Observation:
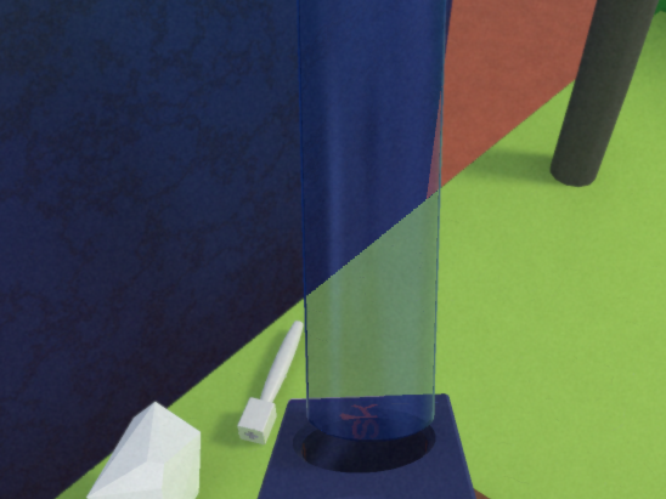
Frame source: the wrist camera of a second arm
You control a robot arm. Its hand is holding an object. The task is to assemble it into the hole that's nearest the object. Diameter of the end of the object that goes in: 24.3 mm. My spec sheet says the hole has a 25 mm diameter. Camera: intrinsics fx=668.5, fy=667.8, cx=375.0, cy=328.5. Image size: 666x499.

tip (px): [370, 417]
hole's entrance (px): [364, 437]
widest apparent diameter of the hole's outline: 128 px
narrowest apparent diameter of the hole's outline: 57 px
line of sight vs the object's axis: 67 deg
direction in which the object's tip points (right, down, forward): [0.00, 0.97, 0.26]
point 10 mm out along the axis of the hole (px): [362, 390]
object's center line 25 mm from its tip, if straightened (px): [365, 290]
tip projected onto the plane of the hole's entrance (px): [371, 440]
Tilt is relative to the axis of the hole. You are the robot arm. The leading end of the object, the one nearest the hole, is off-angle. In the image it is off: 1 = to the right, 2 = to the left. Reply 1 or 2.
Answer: 2
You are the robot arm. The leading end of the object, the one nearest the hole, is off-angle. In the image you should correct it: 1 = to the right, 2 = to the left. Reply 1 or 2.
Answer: 1
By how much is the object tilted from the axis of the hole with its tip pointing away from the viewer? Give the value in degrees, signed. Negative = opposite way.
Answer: -2
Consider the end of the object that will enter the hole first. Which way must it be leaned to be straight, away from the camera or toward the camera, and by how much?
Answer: Away from the camera, 2°
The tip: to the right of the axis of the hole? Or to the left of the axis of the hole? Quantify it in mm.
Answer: right, 1.4 mm
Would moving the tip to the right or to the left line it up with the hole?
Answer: left
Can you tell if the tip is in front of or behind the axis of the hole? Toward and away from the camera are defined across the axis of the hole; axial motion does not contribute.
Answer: in front
